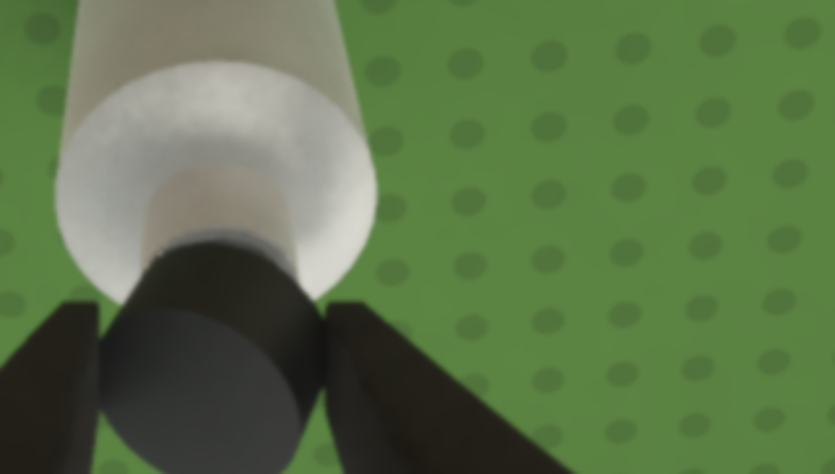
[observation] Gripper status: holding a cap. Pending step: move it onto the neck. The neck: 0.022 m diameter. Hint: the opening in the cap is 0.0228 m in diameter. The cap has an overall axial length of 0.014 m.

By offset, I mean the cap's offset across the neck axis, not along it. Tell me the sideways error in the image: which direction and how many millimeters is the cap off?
Right, 1.2 mm
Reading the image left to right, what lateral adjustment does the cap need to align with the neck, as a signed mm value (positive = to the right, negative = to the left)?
-1.2 mm
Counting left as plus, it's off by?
-1.2 mm
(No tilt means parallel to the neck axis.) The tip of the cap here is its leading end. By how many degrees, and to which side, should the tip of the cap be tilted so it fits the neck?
22° to the left
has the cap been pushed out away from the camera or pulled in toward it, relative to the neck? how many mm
pulled in toward the camera, 2.1 mm
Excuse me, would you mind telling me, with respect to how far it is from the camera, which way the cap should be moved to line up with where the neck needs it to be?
Farther from the camera
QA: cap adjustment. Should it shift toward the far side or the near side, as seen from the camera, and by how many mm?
Far side, 2.1 mm
